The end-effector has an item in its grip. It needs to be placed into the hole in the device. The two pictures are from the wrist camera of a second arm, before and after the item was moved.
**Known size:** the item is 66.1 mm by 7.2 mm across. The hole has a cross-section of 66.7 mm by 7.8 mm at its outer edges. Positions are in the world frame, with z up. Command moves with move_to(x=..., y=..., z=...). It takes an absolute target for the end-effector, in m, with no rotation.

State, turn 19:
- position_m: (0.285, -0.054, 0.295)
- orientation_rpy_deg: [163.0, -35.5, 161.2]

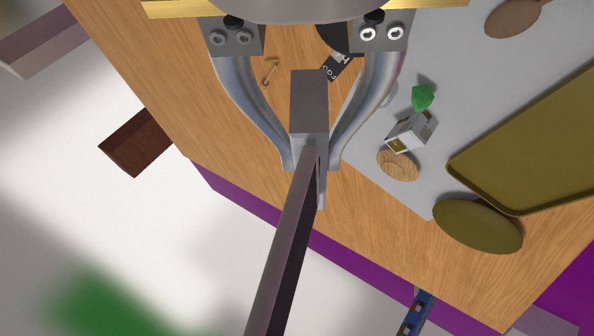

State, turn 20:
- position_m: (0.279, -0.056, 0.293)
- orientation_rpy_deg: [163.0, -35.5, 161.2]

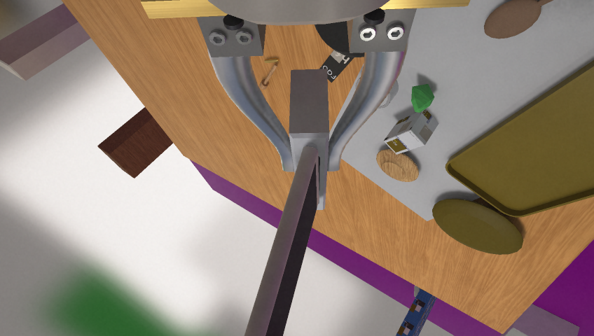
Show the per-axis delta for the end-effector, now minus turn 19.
(-0.006, -0.002, -0.002)
